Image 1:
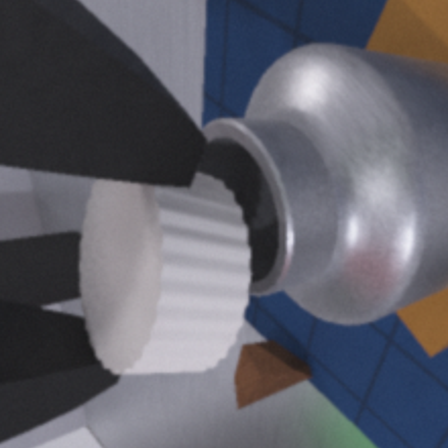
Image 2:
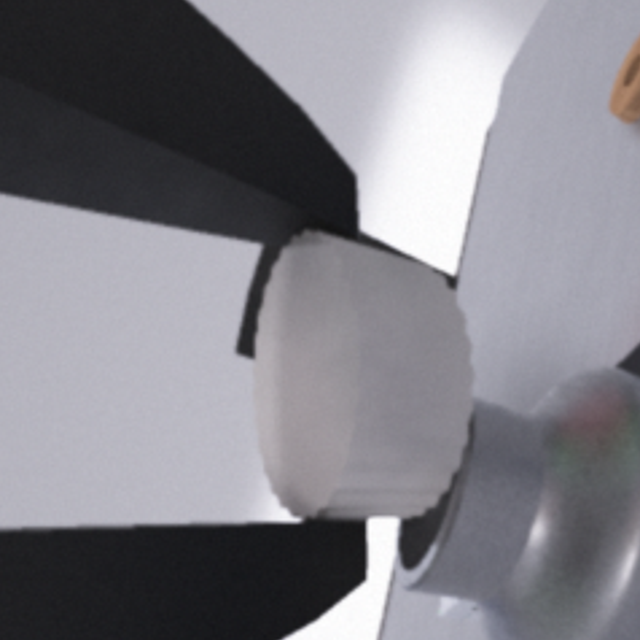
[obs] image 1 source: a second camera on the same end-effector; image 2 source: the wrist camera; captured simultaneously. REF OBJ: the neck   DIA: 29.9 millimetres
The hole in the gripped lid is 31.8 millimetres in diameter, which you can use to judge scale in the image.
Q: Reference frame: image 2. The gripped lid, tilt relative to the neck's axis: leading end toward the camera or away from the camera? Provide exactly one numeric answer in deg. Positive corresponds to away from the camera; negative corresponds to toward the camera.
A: +15
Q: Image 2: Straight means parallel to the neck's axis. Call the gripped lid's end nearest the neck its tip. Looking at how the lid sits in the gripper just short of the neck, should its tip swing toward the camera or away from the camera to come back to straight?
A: Its tip should swing 15° toward the camera.
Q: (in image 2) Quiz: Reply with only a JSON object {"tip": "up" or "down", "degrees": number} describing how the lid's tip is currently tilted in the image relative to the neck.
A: {"tip": "up", "degrees": 12}
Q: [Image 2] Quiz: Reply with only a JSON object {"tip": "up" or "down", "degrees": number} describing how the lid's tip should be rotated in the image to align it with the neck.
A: {"tip": "down", "degrees": 12}
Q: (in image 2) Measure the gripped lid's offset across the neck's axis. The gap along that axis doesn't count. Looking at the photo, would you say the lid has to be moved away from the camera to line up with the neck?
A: No
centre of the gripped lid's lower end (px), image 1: [196, 275]
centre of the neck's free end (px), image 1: [234, 214]
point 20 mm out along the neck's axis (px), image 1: [116, 232]
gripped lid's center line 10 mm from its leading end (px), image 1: [139, 268]
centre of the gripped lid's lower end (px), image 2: [405, 393]
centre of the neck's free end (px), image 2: [427, 488]
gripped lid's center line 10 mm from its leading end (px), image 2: [330, 383]
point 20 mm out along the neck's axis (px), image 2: [268, 446]
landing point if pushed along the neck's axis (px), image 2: [447, 408]
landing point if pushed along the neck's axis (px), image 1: [225, 268]
